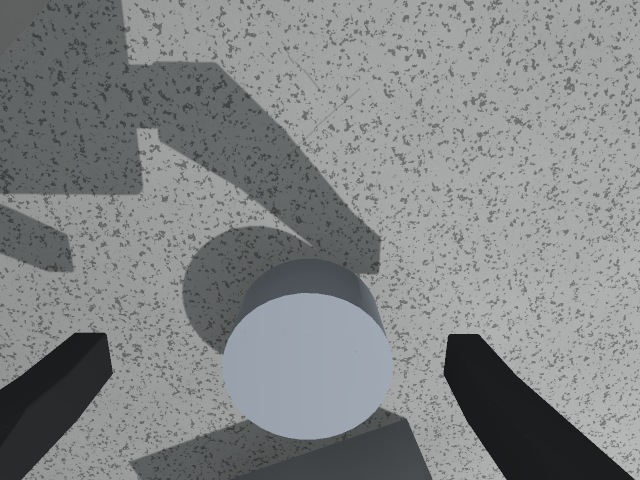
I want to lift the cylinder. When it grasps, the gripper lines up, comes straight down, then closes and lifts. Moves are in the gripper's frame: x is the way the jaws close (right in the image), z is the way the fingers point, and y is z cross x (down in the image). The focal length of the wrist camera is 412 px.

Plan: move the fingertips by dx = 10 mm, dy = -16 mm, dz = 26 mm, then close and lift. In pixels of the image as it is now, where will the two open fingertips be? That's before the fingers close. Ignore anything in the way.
(164, 274) and (454, 276)

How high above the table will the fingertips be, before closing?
18 mm

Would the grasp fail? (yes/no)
yes

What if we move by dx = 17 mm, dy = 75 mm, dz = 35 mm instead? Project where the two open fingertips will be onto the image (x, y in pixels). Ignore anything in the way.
(209, 455) and (441, 454)
